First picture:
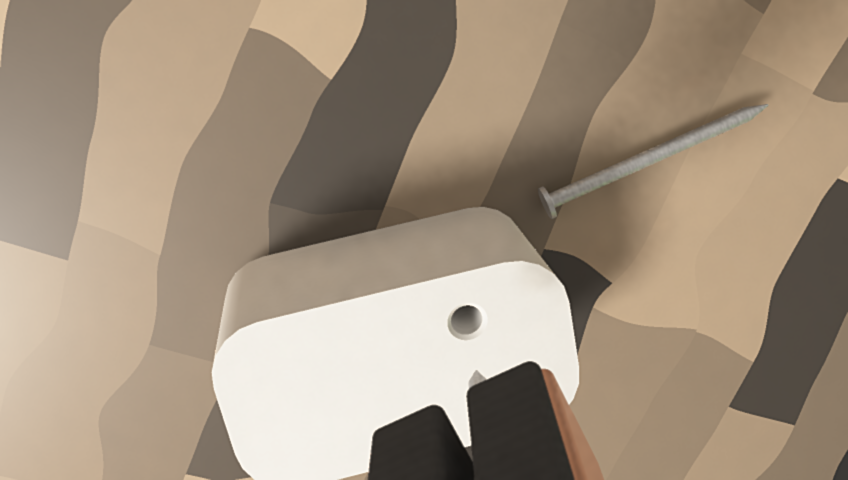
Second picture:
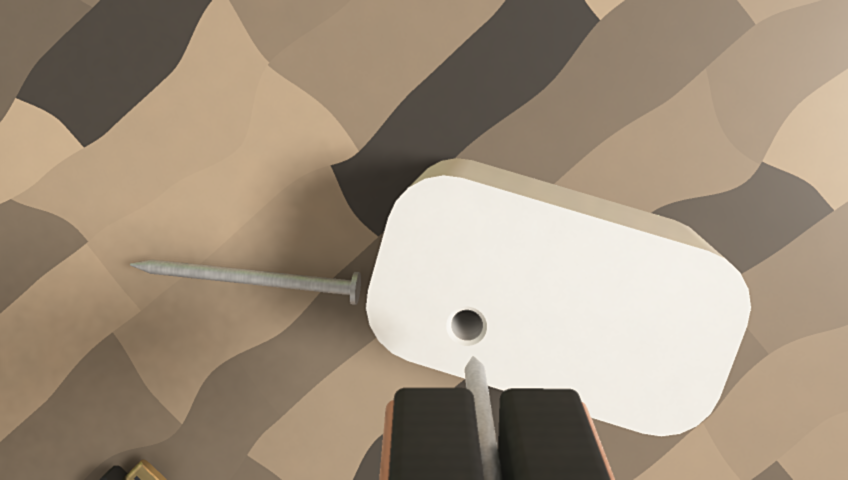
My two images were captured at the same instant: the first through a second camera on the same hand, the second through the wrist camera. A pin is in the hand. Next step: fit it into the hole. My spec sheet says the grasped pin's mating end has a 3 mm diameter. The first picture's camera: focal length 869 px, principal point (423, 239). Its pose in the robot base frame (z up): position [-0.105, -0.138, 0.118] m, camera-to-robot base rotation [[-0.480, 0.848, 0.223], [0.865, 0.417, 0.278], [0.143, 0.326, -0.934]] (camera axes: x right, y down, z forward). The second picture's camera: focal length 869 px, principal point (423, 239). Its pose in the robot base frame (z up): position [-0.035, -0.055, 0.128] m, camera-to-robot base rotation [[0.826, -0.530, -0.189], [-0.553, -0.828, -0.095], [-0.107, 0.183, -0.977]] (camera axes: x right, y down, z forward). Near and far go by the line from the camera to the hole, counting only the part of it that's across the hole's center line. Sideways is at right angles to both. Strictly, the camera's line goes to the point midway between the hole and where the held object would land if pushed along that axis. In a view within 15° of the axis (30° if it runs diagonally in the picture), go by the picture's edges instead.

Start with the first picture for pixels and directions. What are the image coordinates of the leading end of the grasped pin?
(476, 371)

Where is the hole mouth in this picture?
(467, 321)

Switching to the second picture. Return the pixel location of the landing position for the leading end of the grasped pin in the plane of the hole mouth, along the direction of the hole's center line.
(477, 327)

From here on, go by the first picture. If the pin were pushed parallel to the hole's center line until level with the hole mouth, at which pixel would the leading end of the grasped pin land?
(457, 326)

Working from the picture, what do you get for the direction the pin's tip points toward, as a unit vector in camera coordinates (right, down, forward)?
[0.00, -0.29, 0.96]

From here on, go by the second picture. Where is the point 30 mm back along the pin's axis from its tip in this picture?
(487, 464)

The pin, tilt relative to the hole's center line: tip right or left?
left

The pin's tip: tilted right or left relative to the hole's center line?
left

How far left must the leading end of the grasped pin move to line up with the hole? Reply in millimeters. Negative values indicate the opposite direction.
2

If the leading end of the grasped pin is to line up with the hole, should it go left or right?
left

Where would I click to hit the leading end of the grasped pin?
(473, 357)

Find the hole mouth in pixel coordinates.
(466, 326)

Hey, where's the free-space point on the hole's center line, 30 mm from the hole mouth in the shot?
(453, 389)

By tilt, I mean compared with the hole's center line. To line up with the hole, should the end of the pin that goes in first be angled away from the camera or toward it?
away

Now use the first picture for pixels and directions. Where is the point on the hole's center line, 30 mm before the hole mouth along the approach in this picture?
(509, 413)
